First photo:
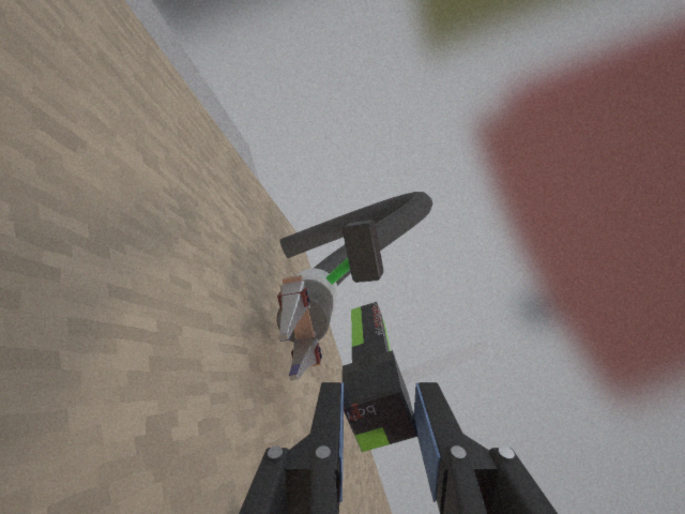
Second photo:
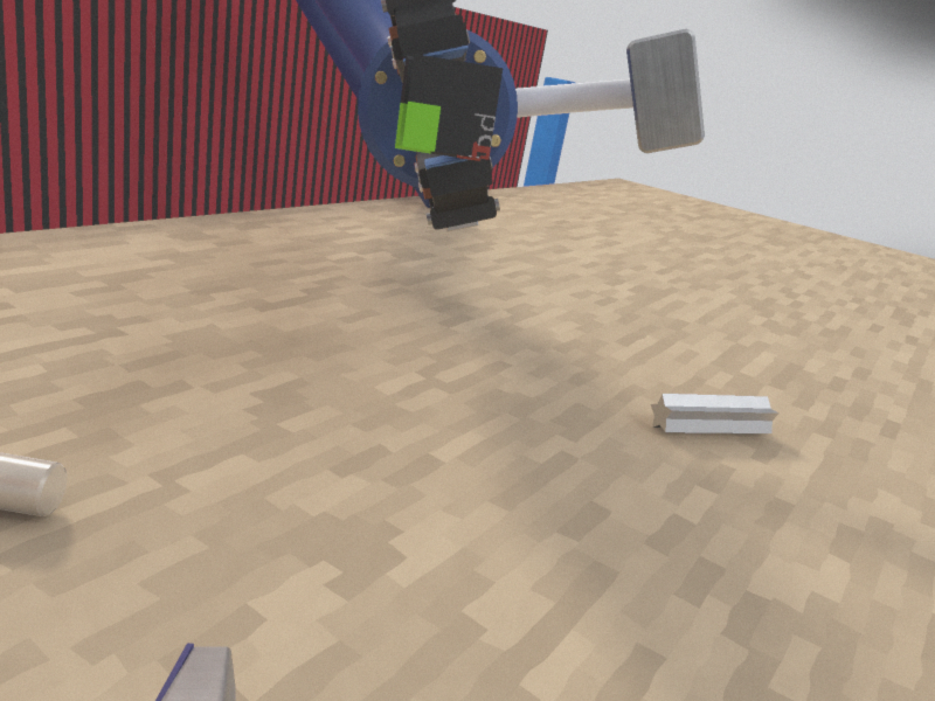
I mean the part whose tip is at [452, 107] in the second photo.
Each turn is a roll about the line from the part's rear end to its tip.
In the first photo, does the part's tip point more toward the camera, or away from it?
Away
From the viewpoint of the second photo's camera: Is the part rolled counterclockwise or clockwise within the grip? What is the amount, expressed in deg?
Clockwise, 20°
